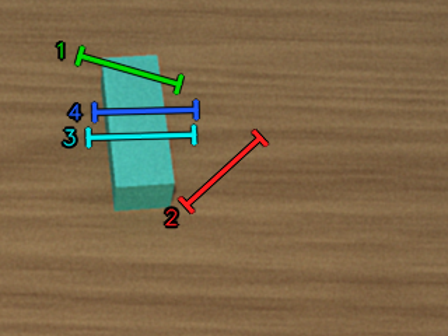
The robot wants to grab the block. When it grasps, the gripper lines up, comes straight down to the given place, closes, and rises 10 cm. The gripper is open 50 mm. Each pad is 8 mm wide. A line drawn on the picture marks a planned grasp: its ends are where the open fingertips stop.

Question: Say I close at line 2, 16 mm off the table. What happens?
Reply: The fingers miss it, and close on air.
